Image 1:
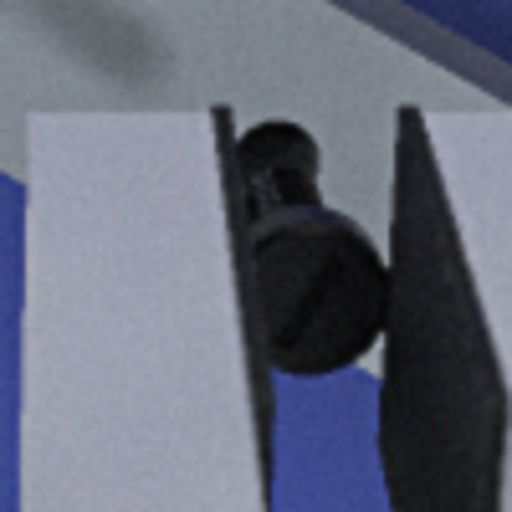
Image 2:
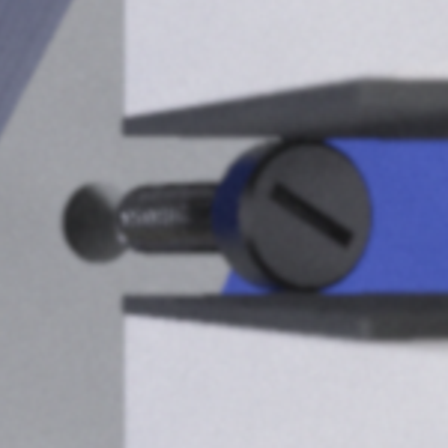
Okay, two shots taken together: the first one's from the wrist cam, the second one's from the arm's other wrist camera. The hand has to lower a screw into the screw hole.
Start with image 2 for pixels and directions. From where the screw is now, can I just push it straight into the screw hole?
Yes. It's lined up and straight, so push it straight in.
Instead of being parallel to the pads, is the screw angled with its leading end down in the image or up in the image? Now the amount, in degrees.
down, 0.3°
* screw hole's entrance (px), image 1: (276,163)
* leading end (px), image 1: (282,198)
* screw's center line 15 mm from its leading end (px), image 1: (300,264)
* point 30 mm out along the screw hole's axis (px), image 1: (314,297)
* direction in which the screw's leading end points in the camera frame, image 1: [0.01, -0.32, 0.95]
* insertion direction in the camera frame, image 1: [0.00, -0.33, 0.95]
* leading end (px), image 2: (144,219)
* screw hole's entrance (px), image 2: (99,222)
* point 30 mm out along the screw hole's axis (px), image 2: (310,220)
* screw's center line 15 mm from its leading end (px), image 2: (250,217)
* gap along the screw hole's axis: 8.0 mm
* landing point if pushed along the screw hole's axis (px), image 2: (95,220)
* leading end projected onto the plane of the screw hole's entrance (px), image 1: (273,166)
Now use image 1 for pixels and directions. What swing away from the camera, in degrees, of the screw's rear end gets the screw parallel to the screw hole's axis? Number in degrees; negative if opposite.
0.4
